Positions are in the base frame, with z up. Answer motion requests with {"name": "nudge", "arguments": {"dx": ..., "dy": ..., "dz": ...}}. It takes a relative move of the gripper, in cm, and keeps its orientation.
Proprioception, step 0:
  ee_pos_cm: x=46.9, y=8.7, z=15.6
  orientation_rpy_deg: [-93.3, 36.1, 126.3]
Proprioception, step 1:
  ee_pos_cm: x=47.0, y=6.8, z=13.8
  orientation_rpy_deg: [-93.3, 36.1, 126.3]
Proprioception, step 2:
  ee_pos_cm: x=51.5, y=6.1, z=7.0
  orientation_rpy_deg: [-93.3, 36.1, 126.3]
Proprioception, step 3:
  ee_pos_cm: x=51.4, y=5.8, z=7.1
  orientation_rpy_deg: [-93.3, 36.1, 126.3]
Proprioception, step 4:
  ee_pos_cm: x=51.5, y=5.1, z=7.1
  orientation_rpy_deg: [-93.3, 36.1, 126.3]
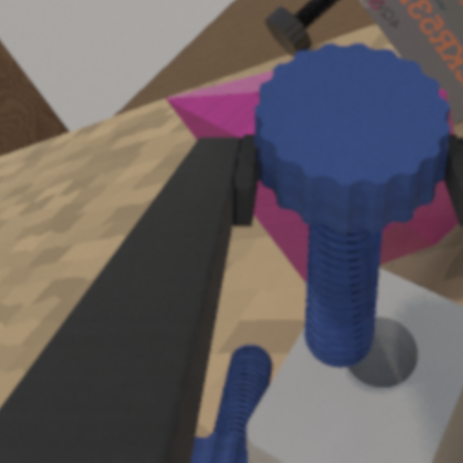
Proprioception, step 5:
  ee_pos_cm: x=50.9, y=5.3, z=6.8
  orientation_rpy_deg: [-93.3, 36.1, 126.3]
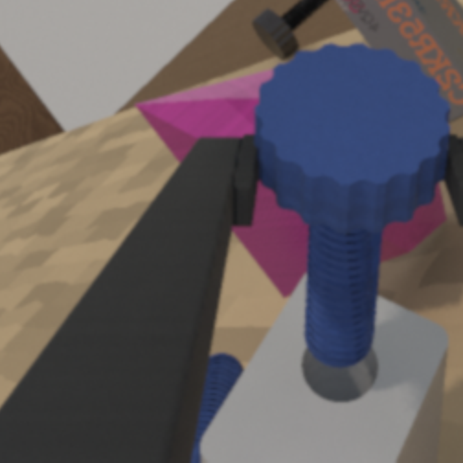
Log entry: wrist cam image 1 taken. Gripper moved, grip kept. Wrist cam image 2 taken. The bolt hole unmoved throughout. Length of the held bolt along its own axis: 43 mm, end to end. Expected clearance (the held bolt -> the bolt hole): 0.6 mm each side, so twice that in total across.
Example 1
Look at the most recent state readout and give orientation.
[-93.3, 36.1, 126.3]

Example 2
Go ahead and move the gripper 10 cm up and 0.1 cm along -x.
{"name": "nudge", "arguments": {"dx": -0.1, "dy": 0.0, "dz": 10.0}}

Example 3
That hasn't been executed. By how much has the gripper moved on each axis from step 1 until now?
x=3.9, y=-1.5, z=-7.0
